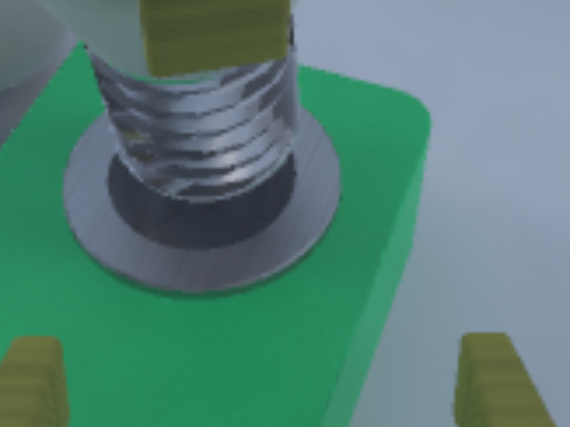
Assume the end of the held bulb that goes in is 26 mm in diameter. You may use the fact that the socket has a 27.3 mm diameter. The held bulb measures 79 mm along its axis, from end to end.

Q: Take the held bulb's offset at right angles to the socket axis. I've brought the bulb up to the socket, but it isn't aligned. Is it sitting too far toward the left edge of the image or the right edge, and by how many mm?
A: The right edge, 1.4 mm
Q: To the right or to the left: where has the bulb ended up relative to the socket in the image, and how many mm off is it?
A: To the right, 1.4 mm
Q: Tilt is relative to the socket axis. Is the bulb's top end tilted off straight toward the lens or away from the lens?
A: Toward the lens, 5.3 degrees.
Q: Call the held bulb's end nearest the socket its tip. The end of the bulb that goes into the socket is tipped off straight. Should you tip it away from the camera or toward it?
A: toward
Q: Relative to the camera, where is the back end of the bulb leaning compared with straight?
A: Toward the camera
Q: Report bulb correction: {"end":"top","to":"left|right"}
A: {"end":"top","to":"right"}
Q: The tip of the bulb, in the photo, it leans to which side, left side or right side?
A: right
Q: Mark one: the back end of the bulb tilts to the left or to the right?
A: left
